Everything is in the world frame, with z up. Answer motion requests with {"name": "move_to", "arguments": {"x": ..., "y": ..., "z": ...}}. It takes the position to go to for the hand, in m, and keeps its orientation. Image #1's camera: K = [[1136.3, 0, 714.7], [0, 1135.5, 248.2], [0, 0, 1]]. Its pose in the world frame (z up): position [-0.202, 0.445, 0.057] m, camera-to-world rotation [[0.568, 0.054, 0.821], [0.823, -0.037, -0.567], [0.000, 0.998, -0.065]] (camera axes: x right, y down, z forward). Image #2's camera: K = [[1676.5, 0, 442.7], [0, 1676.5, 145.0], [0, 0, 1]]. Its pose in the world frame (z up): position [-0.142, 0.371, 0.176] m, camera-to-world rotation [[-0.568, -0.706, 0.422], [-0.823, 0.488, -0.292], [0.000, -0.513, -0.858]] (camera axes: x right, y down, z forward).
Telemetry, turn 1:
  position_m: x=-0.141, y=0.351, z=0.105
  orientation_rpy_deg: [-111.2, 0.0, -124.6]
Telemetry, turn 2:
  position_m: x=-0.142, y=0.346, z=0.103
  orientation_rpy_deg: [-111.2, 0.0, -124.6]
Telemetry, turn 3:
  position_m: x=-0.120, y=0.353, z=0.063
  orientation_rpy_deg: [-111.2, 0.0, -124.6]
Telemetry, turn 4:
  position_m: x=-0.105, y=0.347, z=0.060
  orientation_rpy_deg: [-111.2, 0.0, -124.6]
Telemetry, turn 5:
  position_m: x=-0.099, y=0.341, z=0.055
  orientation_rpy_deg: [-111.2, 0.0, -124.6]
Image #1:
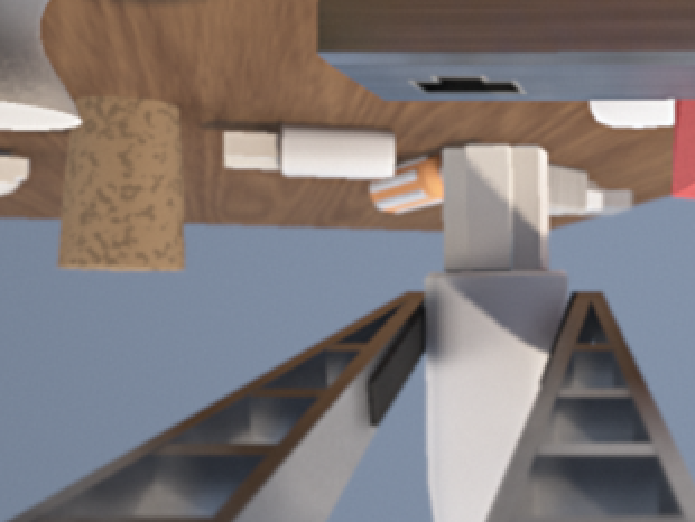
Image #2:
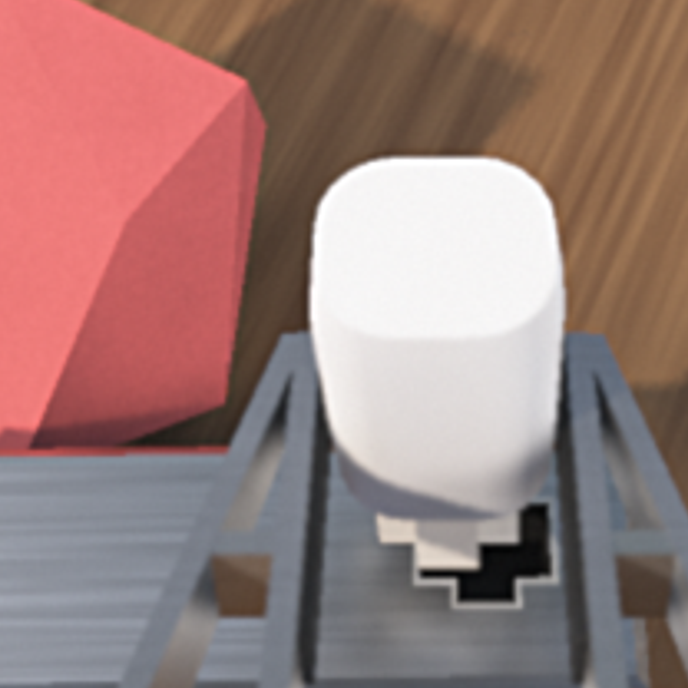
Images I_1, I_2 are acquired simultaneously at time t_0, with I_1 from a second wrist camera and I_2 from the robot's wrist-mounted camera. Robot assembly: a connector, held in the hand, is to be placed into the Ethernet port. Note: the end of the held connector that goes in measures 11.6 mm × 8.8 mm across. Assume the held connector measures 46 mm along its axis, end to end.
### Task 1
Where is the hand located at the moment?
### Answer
x=-0.099, y=0.341, z=0.055

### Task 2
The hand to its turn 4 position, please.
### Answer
{"name": "move_to", "arguments": {"x": -0.105, "y": 0.347, "z": 0.060}}

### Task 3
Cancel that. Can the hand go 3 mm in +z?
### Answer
{"name": "move_to", "arguments": {"x": -0.099, "y": 0.341, "z": 0.058}}
